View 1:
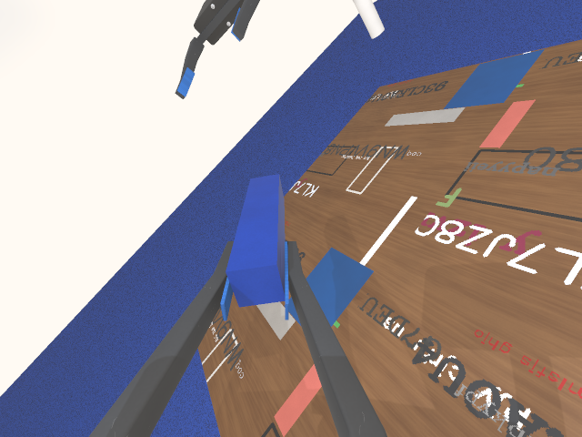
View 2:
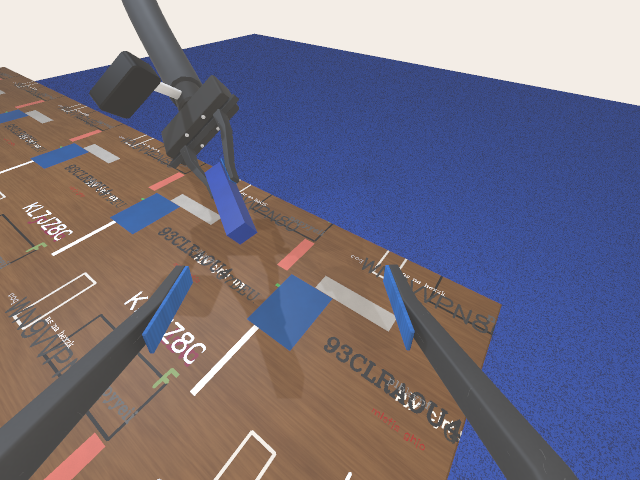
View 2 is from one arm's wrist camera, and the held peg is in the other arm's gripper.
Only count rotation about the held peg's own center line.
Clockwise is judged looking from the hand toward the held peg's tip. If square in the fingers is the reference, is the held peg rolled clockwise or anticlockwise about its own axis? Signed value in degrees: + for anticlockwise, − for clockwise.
10
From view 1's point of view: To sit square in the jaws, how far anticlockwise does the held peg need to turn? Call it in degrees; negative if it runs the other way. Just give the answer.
-10
